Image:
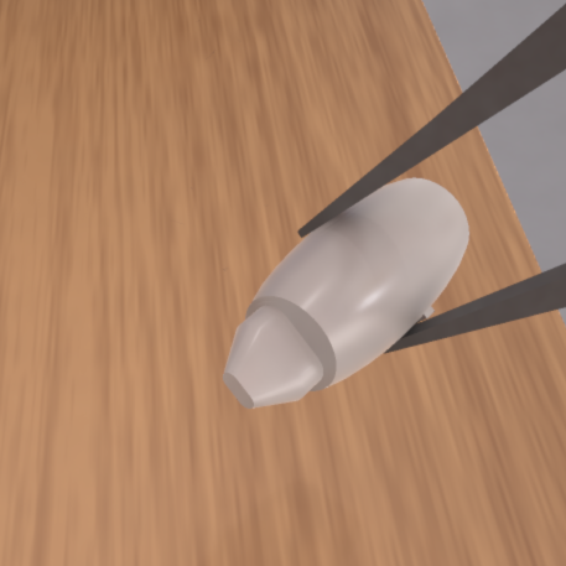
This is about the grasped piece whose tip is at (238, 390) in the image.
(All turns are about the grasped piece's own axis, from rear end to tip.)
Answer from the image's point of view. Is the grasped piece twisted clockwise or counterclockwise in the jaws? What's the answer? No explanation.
Counterclockwise
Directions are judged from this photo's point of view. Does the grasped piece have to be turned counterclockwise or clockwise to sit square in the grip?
Clockwise
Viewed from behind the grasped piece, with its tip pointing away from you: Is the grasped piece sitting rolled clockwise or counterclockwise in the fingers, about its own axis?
Clockwise
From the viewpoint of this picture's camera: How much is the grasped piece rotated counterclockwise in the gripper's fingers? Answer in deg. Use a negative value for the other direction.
3
